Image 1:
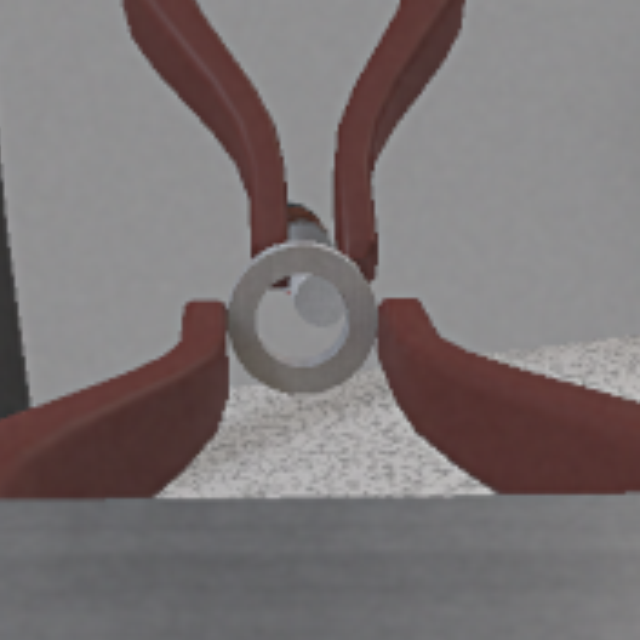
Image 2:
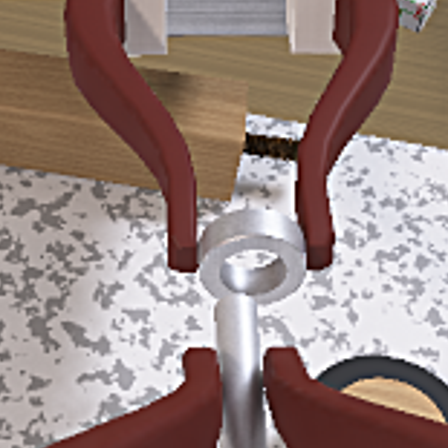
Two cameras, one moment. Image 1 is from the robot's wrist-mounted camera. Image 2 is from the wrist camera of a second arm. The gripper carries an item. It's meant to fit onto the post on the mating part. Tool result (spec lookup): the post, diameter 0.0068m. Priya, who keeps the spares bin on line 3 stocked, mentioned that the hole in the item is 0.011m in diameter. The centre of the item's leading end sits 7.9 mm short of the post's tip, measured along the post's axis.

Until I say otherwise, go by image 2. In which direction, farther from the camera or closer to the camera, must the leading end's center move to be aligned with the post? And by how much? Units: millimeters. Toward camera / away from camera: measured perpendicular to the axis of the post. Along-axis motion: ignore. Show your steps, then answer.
Leading end at (253, 273), post at (235, 308)
Gap along the axis ≈ 7.9 mm
Pushed straight on, it lands at (256, 310)
Its miss has a component of 3.3 px farther from the camera
Scale that way ≈ 4.07 px/mm
Offset = 3.3 / 4.07 = 0.8 mm
Final answer: 0.8 mm closer
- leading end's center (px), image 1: (299, 313)
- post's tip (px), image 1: (322, 299)
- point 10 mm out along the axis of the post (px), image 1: (327, 311)
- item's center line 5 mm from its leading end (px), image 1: (302, 319)
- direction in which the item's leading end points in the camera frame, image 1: [0.02, -0.19, 0.98]
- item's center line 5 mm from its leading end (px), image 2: (251, 250)
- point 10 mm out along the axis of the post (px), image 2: (232, 261)
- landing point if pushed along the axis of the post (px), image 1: (296, 304)

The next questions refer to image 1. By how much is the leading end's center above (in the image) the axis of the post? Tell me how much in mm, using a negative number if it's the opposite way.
-0.6
